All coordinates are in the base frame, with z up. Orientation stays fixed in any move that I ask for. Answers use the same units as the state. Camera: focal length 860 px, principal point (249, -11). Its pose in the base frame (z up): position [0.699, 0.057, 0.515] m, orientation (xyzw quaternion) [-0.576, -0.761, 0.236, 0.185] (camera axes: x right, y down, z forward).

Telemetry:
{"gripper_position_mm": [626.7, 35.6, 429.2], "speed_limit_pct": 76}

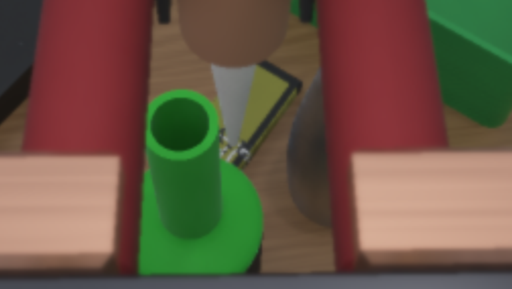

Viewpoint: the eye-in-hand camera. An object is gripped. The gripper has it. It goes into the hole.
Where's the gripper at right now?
[626.7, 35.6, 429.2]
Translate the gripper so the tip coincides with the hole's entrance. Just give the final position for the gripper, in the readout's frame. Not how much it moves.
[623.9, 23.1, 425.0]
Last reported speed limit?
76%
